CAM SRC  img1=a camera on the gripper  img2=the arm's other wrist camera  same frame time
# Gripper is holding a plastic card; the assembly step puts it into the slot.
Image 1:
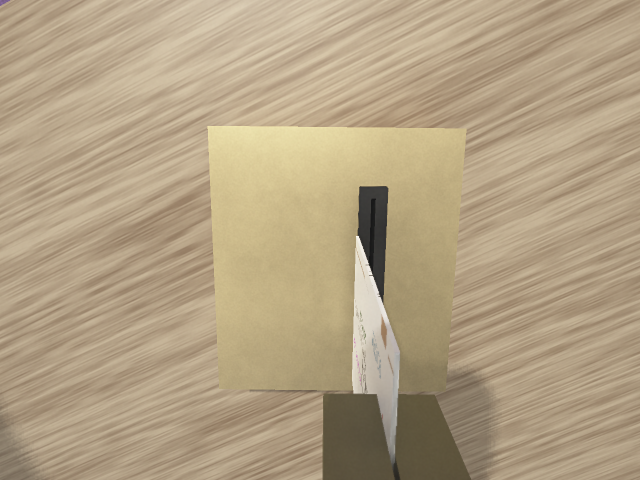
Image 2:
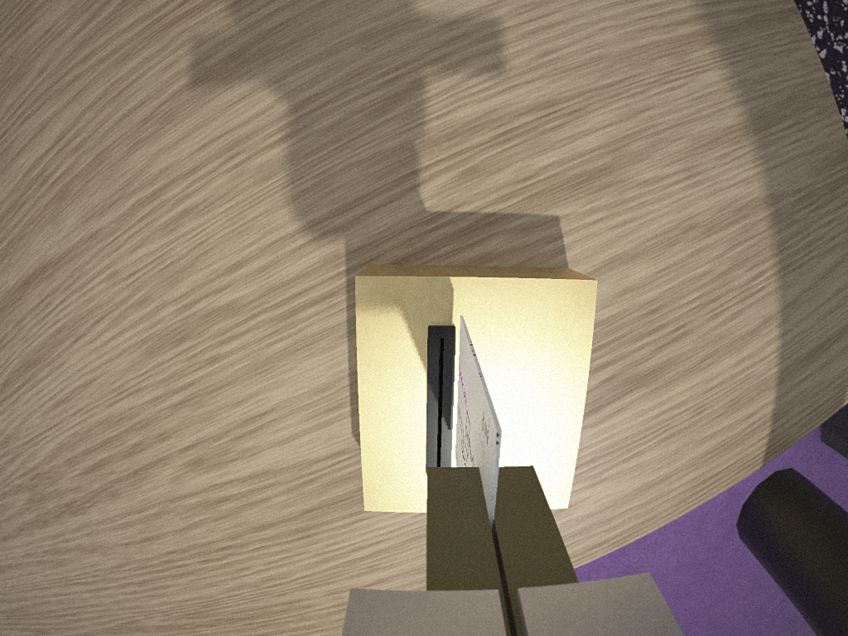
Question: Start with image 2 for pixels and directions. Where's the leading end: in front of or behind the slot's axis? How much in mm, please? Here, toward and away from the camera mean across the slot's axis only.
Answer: in front, 10.2 mm
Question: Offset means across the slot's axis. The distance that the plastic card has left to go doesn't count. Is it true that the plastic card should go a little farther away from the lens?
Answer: Yes
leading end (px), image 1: [355, 310]
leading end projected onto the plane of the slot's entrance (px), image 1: [353, 300]
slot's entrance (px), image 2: [440, 406]
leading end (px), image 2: [459, 389]
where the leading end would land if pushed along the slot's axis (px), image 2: [457, 379]
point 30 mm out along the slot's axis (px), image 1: [380, 300]
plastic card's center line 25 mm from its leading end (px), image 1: [360, 341]
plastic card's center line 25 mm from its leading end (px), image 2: [464, 419]
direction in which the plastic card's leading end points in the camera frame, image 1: [0.01, -0.23, 0.97]
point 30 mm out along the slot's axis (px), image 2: [442, 443]
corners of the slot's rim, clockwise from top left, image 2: [439, 340], [443, 340], [440, 465], [436, 465]
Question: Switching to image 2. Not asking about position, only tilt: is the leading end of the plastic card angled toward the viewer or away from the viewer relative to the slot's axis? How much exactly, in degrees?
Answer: 0 degrees
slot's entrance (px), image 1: [370, 272]
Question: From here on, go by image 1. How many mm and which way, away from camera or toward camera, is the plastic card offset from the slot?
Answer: 9.1 mm away from the camera.
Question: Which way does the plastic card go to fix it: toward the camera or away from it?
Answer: Toward the camera, 9.1 mm.
